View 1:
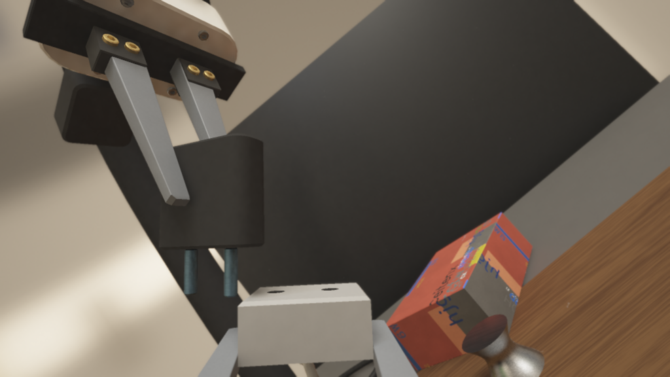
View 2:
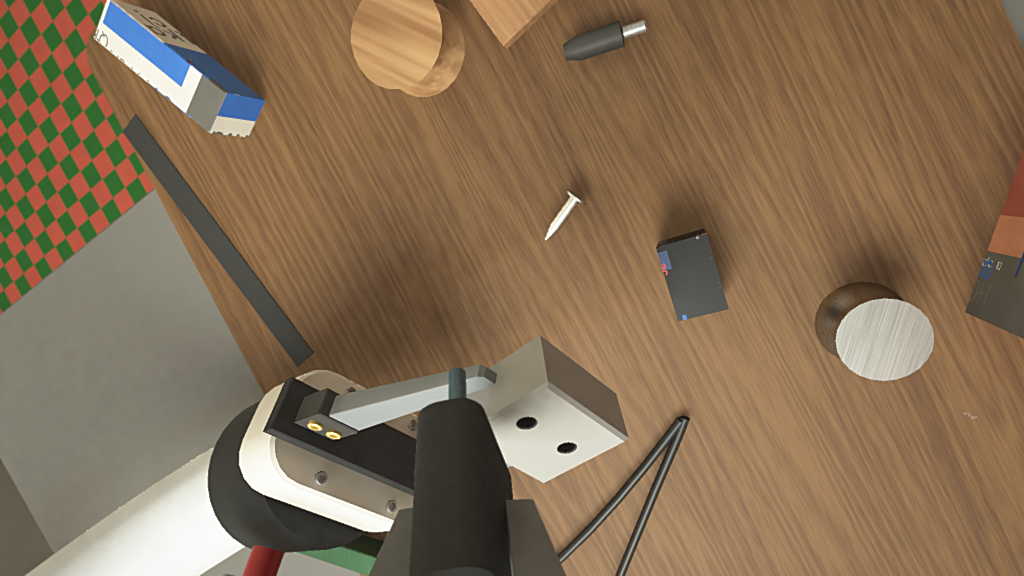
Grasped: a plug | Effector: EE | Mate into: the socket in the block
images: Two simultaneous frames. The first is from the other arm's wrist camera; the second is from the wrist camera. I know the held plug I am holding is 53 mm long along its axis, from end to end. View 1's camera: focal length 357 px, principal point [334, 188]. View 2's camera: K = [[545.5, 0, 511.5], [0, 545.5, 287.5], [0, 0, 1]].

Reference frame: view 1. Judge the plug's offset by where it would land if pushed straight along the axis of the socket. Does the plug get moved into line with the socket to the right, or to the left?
right

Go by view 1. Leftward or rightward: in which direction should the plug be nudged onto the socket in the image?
Rightward
